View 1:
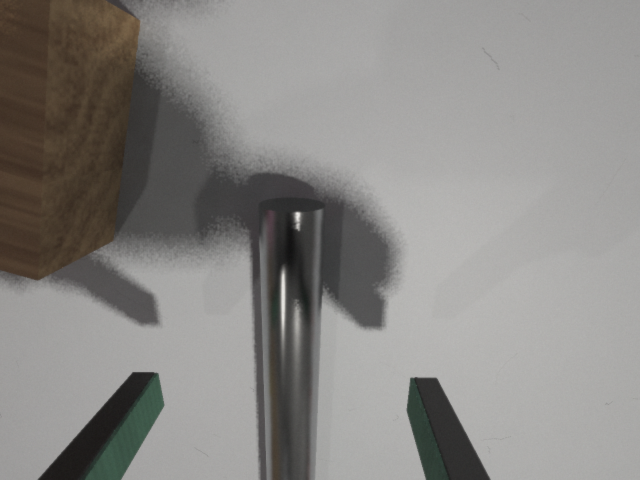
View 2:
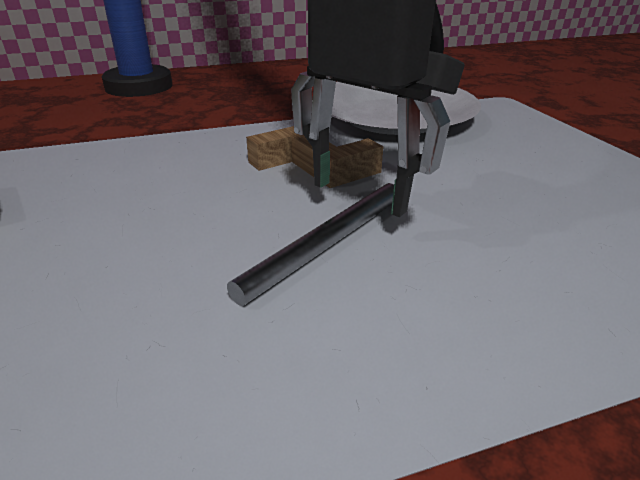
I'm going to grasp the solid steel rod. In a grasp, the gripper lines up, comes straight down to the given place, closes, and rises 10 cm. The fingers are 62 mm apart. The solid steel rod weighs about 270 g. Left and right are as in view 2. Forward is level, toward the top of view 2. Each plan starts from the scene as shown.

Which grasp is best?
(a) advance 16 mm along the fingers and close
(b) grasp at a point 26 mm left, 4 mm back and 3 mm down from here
(a)

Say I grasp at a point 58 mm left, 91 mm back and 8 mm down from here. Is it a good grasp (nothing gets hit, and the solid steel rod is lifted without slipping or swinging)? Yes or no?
No

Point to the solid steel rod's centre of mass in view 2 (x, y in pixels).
[326, 235]

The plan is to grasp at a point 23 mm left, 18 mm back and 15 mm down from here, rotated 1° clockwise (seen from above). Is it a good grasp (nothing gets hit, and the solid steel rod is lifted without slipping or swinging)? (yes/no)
yes

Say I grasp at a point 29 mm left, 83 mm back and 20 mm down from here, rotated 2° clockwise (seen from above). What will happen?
A finger hits the solid steel rod on the way in.

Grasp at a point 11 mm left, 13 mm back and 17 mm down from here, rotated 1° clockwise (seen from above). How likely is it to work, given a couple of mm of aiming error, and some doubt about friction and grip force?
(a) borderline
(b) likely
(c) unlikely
b

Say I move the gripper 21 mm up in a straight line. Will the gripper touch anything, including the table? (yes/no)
no

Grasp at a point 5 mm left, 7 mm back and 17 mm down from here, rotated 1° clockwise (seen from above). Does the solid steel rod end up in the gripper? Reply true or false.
true

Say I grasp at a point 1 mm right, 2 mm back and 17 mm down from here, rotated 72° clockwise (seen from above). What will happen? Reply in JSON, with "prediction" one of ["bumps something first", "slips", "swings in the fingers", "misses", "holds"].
{"prediction": "bumps something first"}

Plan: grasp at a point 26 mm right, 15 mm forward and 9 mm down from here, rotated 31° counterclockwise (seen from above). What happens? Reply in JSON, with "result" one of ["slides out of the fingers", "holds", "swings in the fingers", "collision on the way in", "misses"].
{"result": "slides out of the fingers"}
